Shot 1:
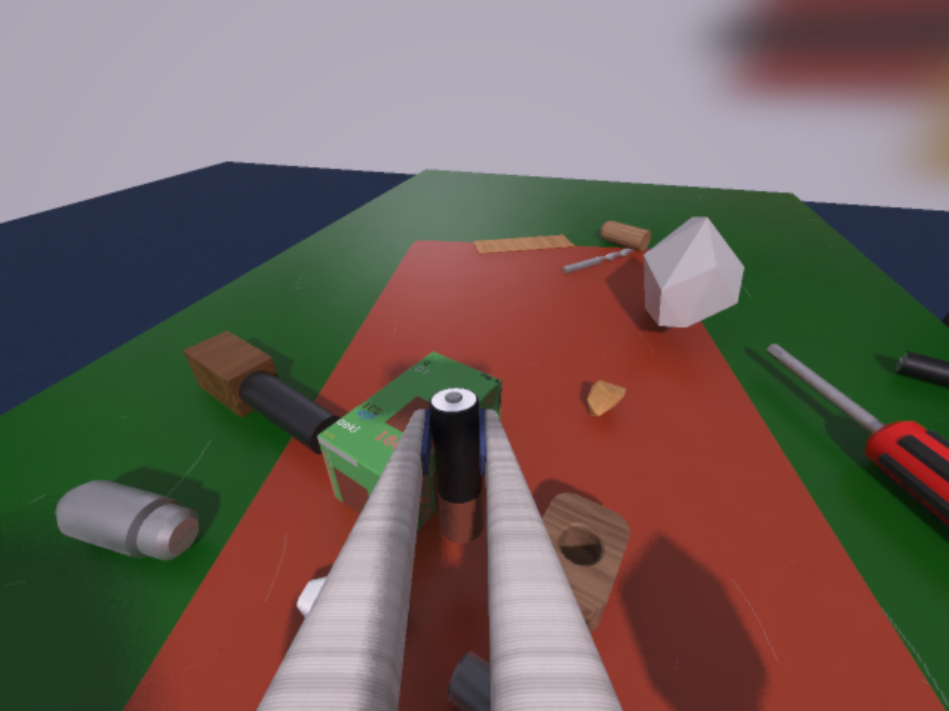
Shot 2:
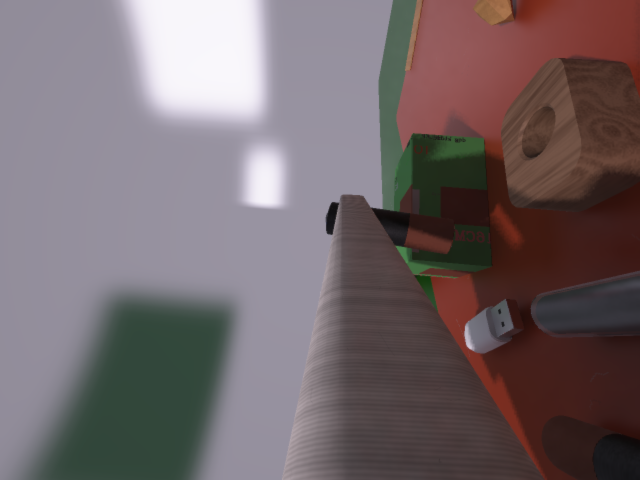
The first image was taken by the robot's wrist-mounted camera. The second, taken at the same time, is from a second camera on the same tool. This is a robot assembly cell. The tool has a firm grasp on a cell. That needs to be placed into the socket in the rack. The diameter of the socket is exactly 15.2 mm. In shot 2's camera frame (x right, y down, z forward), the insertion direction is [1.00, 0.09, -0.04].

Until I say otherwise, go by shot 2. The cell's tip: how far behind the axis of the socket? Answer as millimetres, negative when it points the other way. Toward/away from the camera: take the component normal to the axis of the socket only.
17.9

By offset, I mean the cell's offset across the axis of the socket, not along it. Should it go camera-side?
Yes.

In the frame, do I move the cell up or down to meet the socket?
up

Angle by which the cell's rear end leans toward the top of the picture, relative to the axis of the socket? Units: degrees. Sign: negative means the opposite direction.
3

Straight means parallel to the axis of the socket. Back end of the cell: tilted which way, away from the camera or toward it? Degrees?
Away from the camera, 10°

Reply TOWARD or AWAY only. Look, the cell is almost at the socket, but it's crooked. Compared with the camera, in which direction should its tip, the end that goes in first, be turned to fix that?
AWAY
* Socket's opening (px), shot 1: (580, 543)
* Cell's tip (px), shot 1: (462, 526)
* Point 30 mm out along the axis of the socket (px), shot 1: (593, 490)
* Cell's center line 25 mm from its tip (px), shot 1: (458, 468)
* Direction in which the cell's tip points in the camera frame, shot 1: [0.04, 0.91, 0.42]
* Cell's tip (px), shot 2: (449, 236)
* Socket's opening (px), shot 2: (534, 132)
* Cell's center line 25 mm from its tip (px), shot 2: (387, 227)
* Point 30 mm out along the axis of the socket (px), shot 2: (438, 125)
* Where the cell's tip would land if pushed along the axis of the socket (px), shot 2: (483, 239)
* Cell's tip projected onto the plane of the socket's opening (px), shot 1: (463, 548)
